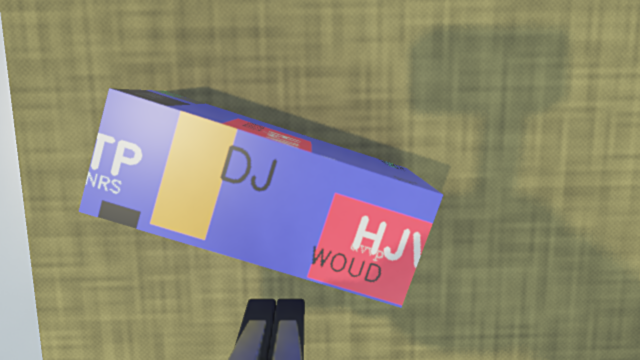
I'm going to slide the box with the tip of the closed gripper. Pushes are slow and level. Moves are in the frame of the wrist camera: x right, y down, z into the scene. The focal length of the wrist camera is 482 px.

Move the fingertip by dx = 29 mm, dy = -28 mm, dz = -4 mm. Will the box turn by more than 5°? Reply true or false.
true

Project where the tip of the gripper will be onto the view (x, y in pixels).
(366, 225)
